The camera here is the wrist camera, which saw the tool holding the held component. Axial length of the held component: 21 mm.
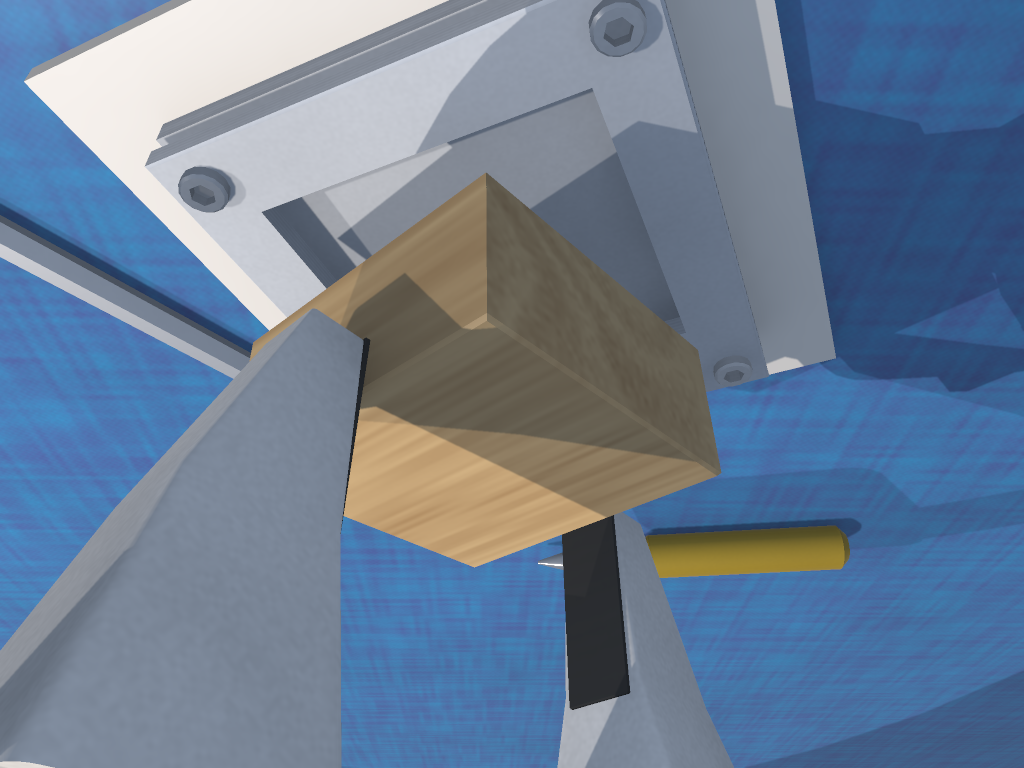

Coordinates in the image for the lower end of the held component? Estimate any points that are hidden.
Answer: [479, 343]

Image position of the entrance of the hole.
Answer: [491, 277]

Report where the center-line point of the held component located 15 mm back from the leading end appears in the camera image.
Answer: [479, 434]

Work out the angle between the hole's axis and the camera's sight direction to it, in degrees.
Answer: 44.3

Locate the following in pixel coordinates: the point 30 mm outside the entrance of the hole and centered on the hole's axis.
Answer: [489, 444]

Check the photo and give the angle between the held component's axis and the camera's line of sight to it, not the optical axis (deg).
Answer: 52.4

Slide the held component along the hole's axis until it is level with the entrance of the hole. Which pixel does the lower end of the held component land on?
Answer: [480, 281]

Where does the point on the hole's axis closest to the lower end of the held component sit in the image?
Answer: [490, 339]

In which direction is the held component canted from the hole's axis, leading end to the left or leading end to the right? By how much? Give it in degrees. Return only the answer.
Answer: 0.9° left

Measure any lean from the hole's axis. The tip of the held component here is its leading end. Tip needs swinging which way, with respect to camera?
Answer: Away from the camera.

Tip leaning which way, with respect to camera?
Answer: Toward the camera.

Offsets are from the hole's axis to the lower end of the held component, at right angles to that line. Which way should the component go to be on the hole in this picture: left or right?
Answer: right

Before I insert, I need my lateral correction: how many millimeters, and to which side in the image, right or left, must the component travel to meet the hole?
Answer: 2 mm, right

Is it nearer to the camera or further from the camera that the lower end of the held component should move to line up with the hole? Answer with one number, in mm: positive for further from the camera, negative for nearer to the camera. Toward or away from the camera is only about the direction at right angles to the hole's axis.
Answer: -1

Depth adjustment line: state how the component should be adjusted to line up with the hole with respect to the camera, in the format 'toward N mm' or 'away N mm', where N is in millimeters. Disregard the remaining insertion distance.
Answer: toward 1 mm

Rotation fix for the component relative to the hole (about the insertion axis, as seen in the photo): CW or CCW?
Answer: CW

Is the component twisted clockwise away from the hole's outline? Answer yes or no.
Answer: No
